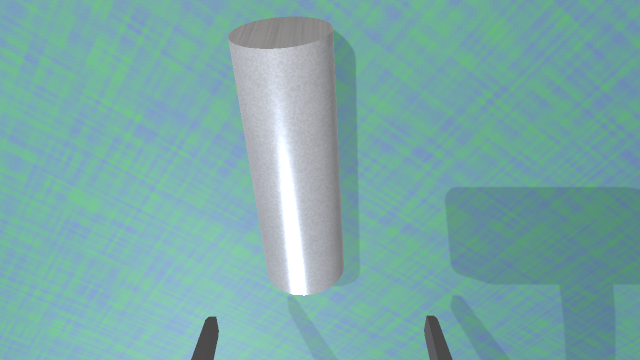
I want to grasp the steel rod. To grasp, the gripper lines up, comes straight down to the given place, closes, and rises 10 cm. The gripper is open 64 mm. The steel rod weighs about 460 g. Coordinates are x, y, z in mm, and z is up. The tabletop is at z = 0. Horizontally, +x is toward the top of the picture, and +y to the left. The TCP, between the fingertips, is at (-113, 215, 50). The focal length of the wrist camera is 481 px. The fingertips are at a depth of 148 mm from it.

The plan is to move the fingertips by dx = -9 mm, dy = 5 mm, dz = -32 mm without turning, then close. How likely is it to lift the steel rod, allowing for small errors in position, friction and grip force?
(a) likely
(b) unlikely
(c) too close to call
c

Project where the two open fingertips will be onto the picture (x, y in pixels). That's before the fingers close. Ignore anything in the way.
(222, 269) and (393, 268)

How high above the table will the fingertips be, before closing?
17 mm

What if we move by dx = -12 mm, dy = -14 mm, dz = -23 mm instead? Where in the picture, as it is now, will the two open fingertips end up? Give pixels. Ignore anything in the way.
(272, 295) and (449, 294)
